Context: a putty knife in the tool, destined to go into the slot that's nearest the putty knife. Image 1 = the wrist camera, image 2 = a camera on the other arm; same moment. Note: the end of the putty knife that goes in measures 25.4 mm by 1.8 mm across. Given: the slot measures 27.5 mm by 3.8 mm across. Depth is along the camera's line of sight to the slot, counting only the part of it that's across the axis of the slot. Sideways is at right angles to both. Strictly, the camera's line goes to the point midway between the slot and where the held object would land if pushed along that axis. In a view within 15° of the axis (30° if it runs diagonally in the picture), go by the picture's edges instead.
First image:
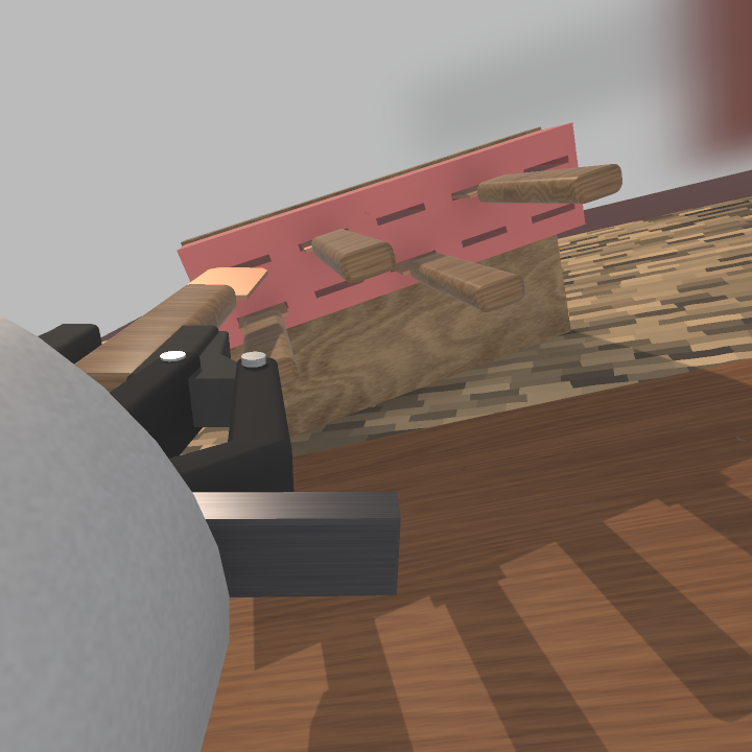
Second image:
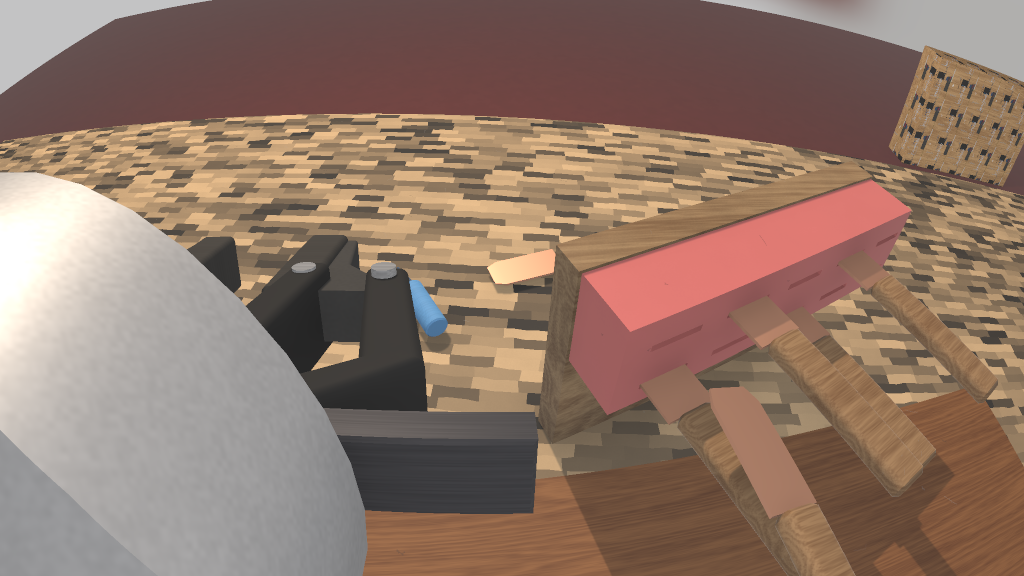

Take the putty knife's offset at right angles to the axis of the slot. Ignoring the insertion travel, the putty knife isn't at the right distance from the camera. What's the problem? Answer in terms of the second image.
It's too close to the camera.
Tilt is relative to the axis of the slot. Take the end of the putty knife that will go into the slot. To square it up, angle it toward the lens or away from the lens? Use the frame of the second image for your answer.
Toward the lens
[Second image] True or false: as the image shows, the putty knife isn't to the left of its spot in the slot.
True
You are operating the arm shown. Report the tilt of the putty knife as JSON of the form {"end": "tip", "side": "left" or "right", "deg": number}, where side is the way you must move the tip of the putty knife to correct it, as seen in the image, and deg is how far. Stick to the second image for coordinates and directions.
{"end": "tip", "side": "left", "deg": 9}
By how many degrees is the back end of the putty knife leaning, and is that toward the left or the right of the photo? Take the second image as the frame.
9°, toward the left.
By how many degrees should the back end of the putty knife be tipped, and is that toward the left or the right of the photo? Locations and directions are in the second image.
9°, toward the right.
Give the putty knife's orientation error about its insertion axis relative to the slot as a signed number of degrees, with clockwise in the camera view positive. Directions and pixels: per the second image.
18°
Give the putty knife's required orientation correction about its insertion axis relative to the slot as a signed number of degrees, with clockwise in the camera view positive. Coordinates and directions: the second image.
-18°
